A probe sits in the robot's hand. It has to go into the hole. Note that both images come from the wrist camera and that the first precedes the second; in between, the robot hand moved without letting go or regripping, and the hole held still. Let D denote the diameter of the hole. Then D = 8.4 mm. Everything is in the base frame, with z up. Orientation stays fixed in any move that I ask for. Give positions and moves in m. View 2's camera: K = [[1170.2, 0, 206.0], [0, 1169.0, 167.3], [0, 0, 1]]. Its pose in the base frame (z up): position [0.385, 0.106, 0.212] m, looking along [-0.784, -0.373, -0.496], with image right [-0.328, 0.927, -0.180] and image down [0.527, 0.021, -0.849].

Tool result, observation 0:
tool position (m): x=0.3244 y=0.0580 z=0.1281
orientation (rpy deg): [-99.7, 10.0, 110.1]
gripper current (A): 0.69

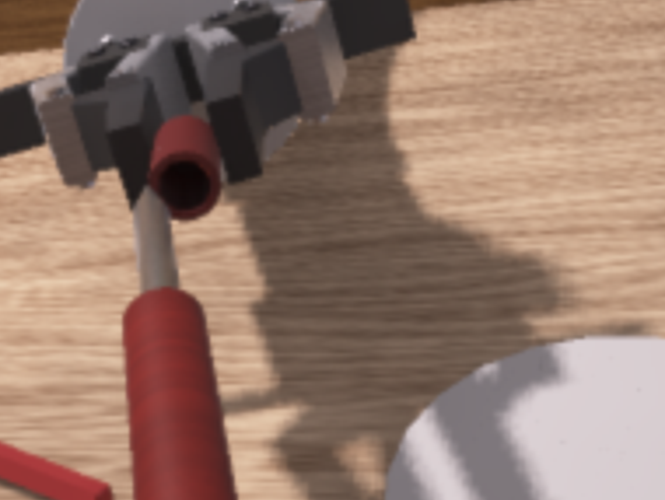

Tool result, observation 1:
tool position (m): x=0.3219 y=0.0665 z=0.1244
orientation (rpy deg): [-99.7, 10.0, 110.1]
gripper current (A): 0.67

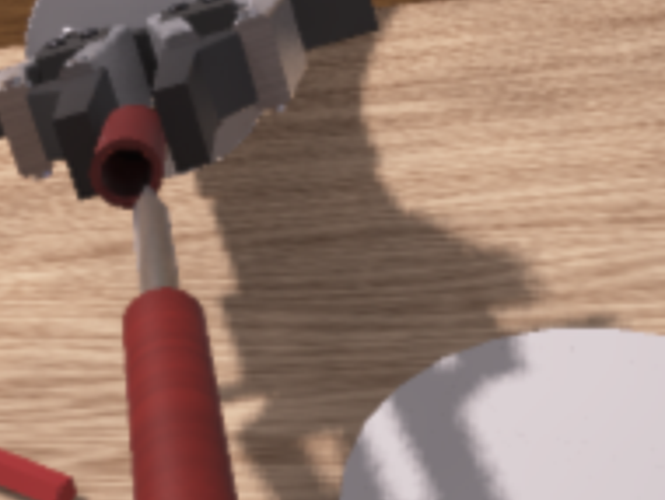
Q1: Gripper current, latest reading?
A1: 0.67 A
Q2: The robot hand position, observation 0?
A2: x=0.3244 y=0.0580 z=0.1281
